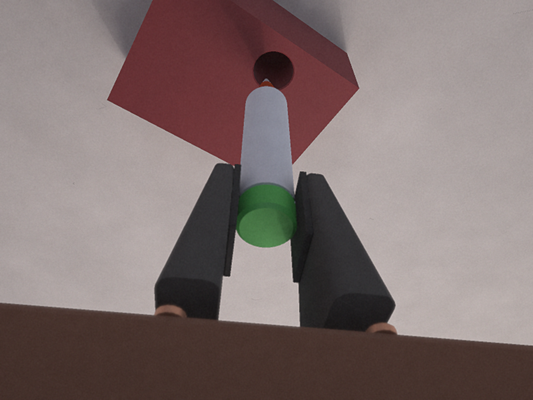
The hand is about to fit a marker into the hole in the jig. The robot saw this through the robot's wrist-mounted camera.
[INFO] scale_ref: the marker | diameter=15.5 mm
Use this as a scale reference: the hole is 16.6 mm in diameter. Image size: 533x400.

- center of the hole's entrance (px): [273, 71]
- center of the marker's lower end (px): [266, 80]
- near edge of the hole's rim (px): [273, 51]
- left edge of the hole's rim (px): [253, 71]
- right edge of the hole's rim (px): [293, 71]
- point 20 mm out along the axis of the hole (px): [273, 94]
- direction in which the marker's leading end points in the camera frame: [0.00, -0.63, 0.78]
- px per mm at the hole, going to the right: 2.4
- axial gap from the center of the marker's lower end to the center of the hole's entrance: 1.6 mm
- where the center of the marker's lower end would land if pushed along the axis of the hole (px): [266, 78]
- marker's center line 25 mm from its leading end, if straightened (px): [266, 110]

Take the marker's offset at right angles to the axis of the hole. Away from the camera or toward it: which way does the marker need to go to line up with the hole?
toward

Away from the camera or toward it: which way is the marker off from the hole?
away

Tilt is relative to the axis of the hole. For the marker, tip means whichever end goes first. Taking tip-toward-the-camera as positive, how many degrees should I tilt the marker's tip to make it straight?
2.3 degrees

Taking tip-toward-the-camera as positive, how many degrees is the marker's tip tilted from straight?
-2.3 degrees

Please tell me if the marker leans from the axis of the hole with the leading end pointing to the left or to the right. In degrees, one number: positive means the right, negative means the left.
-0.2
